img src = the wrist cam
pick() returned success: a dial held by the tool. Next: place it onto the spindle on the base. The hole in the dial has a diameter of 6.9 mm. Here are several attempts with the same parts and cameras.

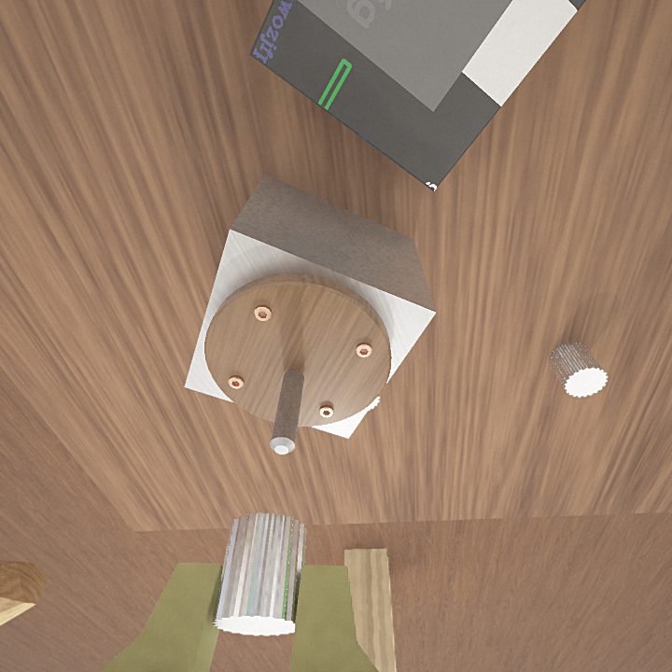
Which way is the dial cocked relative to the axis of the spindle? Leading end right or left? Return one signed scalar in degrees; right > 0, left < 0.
-2
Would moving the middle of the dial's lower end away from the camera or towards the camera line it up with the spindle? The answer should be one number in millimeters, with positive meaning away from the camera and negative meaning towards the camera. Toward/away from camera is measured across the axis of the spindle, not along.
-7
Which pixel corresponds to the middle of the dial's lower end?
(269, 528)
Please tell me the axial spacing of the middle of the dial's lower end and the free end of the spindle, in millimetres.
17

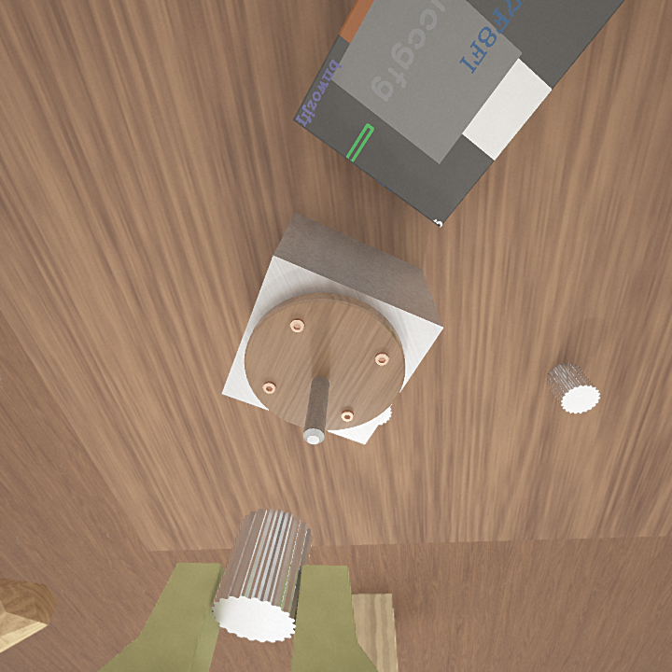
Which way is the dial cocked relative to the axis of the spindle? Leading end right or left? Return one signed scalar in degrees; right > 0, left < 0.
5
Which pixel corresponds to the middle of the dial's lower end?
(276, 531)
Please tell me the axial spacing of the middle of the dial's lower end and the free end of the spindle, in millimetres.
31

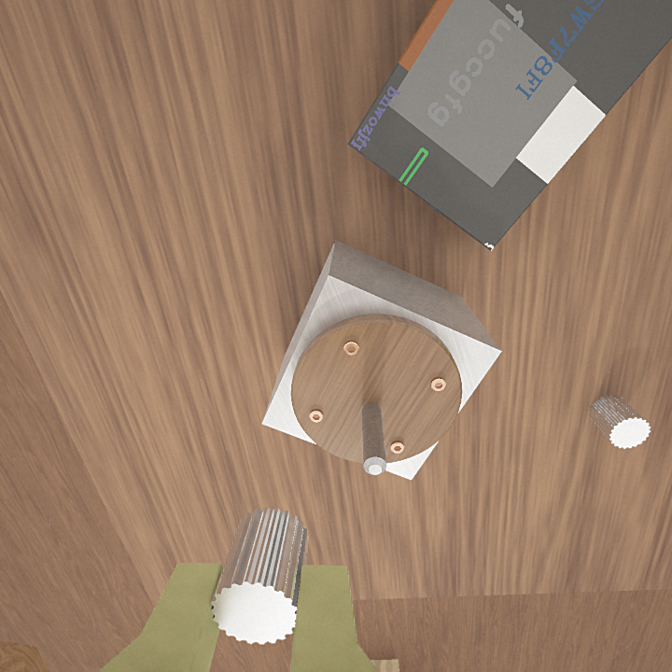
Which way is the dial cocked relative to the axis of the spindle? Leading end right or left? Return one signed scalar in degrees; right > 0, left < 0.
1
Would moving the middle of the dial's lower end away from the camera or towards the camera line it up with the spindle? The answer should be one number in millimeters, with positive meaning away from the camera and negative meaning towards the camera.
-6
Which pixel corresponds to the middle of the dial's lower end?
(272, 535)
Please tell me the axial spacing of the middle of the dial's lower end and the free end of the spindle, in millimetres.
19

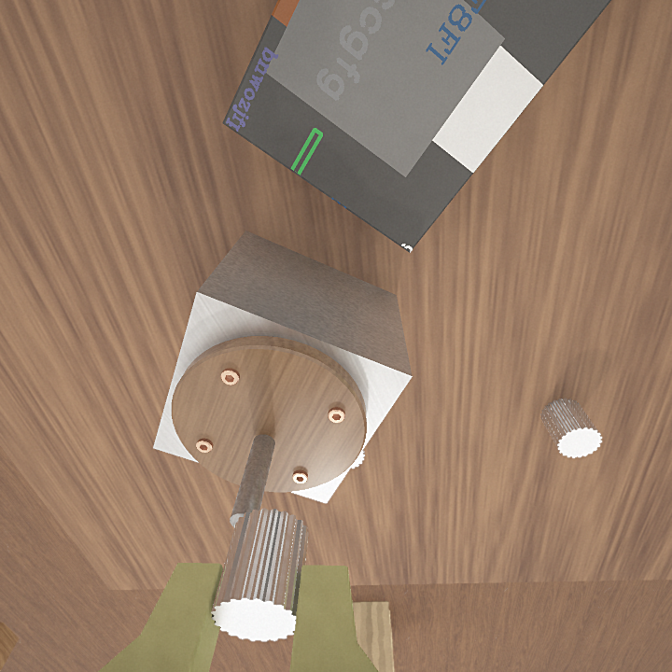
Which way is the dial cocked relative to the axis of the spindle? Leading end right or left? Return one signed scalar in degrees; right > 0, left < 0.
0
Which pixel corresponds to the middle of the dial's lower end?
(271, 531)
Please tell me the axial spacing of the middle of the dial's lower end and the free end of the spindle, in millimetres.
0

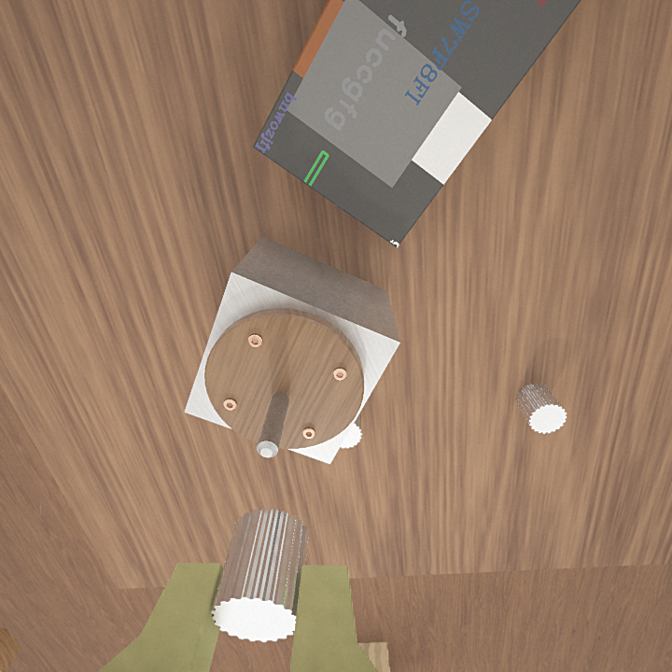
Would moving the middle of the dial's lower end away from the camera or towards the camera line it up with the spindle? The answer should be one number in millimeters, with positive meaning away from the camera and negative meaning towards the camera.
2
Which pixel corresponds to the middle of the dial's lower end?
(272, 531)
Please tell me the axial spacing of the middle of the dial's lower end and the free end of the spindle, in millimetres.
28

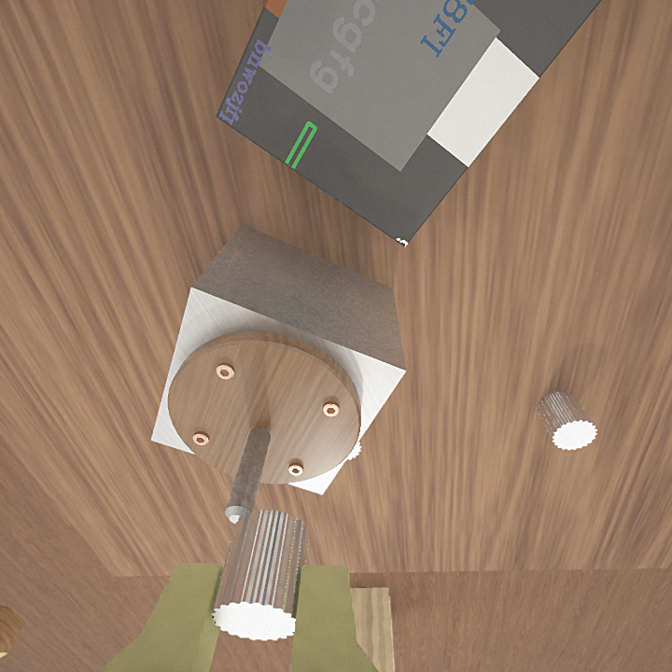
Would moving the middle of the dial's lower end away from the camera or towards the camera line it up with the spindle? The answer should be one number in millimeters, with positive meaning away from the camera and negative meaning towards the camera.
2
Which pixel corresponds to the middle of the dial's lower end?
(272, 530)
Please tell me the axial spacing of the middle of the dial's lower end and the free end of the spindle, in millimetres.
2

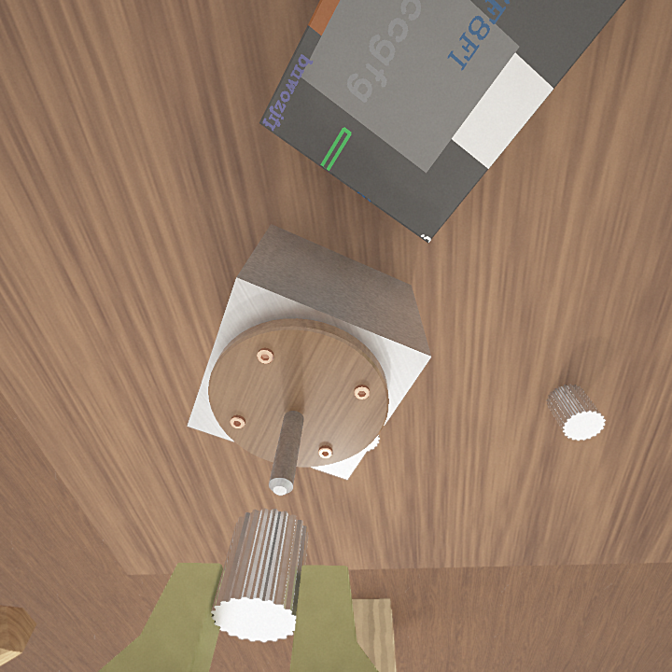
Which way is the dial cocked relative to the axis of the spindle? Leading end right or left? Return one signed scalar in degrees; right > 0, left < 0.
0
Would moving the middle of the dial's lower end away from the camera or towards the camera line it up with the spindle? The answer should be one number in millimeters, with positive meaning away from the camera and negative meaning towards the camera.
0
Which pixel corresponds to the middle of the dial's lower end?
(272, 531)
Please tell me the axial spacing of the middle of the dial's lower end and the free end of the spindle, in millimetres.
12

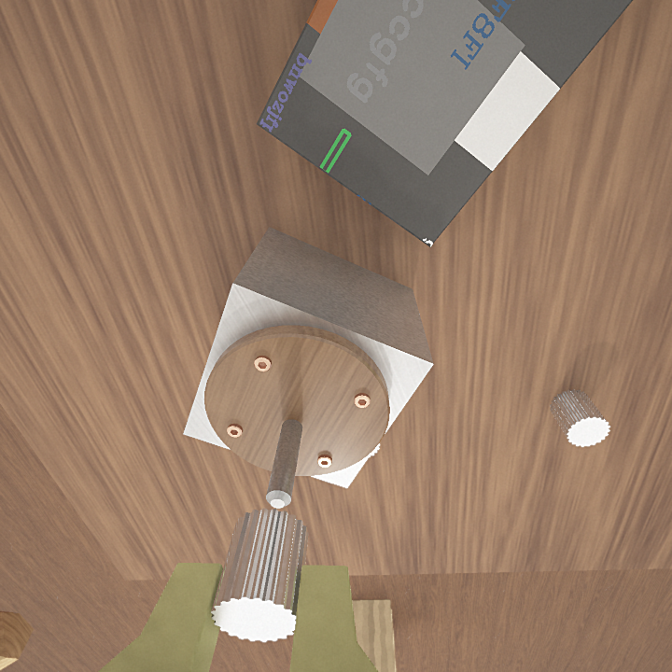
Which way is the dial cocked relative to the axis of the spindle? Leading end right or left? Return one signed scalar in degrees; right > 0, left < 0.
0
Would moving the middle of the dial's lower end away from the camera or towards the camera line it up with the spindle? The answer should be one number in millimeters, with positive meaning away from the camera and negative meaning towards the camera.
0
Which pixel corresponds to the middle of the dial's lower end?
(271, 531)
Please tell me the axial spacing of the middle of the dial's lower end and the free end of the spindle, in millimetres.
8
